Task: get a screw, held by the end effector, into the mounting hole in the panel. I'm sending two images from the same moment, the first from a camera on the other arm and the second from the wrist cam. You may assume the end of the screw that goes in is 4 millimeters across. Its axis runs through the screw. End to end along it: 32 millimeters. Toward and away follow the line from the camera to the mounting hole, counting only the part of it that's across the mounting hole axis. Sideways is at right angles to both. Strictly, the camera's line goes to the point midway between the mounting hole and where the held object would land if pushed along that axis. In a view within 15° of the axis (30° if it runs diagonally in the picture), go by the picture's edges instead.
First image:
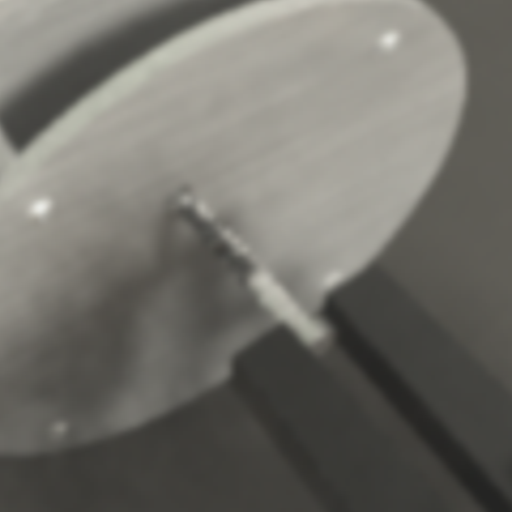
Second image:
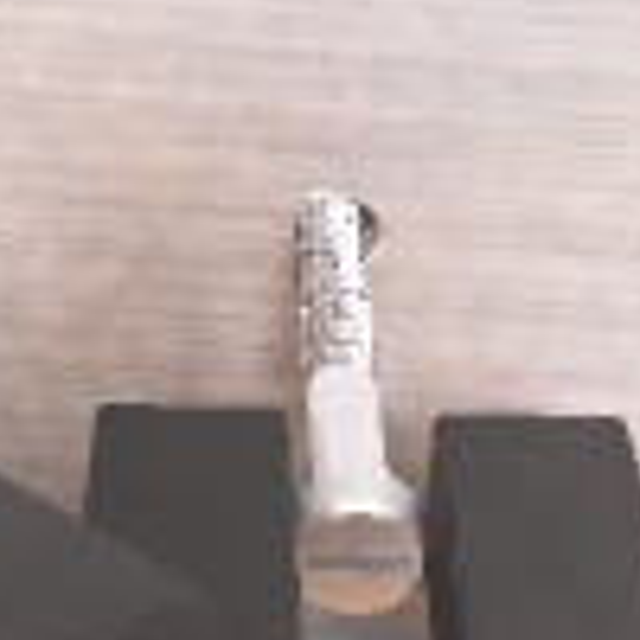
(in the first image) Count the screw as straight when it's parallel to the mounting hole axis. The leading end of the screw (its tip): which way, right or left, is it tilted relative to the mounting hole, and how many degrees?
Left, 4°
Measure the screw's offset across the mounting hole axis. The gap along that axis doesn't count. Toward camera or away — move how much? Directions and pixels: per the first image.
3.8 mm away from the camera.
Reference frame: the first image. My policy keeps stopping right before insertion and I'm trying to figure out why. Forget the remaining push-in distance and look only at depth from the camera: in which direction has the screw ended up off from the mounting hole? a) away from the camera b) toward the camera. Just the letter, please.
b
